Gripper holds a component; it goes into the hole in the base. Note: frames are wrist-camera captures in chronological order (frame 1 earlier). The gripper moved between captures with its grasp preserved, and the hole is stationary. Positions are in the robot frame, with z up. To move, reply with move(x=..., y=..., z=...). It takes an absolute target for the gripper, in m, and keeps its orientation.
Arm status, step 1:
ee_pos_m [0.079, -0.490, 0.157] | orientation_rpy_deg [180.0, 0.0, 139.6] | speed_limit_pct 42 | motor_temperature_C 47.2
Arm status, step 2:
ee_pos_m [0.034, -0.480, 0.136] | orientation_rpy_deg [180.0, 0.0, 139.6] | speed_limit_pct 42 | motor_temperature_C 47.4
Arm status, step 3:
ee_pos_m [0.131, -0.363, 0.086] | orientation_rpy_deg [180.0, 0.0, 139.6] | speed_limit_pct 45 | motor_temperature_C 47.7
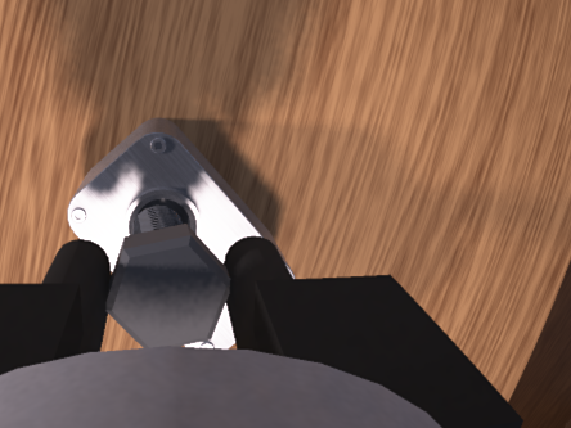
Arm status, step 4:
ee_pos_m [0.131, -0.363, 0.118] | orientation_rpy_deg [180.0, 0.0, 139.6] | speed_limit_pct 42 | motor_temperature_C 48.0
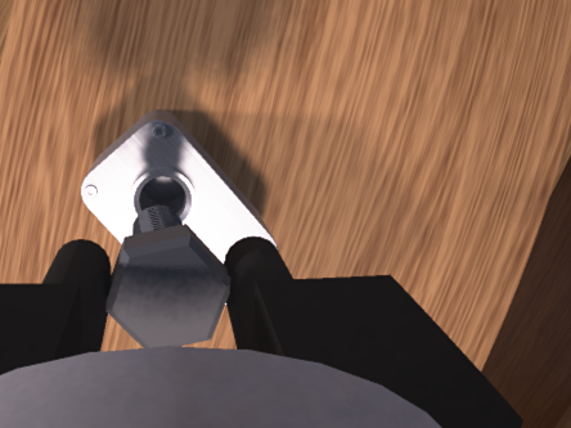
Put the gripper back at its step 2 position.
move(x=0.034, y=-0.480, z=0.136)
